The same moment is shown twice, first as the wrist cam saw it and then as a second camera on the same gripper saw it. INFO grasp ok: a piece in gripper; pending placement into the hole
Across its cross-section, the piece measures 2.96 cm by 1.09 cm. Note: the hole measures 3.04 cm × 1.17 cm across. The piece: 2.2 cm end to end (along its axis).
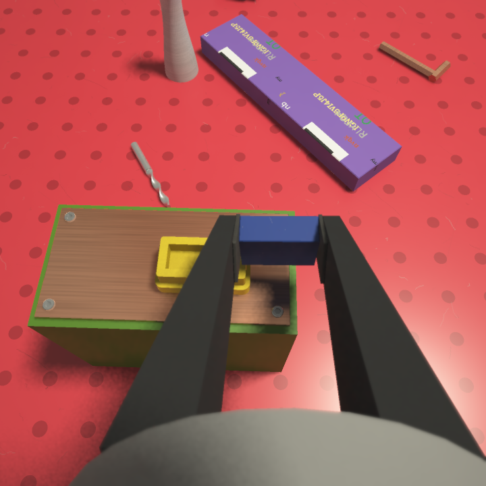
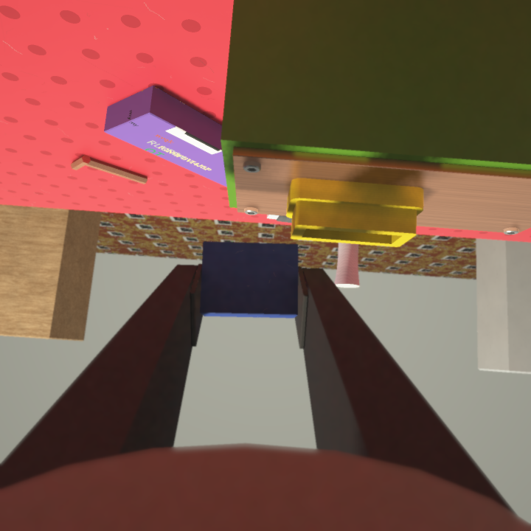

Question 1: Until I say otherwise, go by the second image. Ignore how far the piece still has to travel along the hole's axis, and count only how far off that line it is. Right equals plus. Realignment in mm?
31.9 mm
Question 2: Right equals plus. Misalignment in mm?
-31.9 mm
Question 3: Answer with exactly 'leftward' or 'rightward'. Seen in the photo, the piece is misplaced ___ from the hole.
leftward
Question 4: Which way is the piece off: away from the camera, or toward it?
toward
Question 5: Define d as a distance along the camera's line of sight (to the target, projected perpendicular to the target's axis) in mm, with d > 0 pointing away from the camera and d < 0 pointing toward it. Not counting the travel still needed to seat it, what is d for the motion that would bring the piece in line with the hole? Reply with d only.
2.9
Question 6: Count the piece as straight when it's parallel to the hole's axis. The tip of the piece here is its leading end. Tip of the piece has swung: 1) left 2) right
1
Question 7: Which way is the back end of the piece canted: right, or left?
It's canted right.
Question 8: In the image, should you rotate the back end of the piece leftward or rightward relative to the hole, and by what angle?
Leftward, 3°
